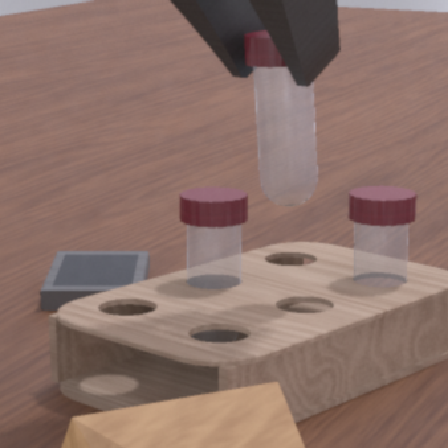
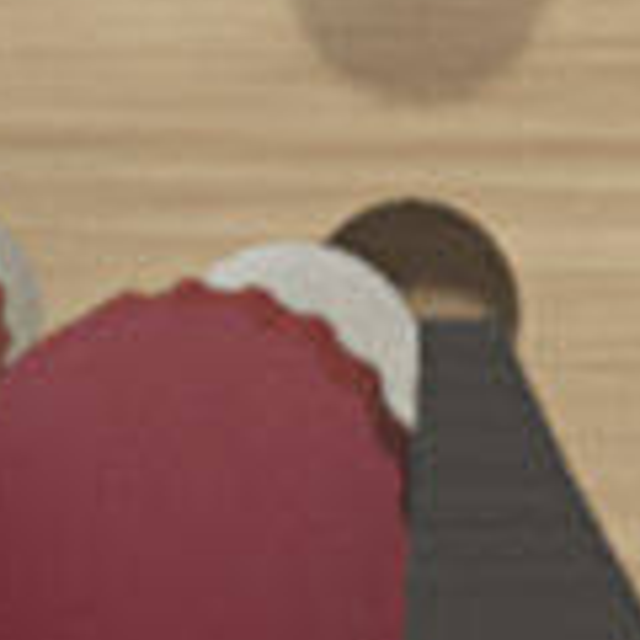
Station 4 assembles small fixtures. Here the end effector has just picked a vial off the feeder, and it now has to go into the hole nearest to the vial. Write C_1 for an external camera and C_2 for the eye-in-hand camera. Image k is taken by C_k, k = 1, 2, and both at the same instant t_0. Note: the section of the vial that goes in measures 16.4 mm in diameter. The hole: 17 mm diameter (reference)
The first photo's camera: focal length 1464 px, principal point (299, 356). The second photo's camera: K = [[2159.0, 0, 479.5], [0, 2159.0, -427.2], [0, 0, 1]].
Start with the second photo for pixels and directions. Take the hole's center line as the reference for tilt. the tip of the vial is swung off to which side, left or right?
right
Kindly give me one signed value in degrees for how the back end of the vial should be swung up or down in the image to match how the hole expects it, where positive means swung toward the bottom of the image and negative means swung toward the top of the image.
-3°
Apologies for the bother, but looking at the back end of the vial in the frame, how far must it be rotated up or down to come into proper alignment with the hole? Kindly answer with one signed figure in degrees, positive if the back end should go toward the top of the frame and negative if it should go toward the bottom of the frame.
+3°
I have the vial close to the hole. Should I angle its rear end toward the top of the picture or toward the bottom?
Top
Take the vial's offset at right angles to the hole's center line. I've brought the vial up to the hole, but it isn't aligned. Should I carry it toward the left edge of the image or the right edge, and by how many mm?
The right edge, 6 mm
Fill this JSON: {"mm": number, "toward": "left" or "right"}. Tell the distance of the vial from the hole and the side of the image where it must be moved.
{"mm": 6, "toward": "right"}
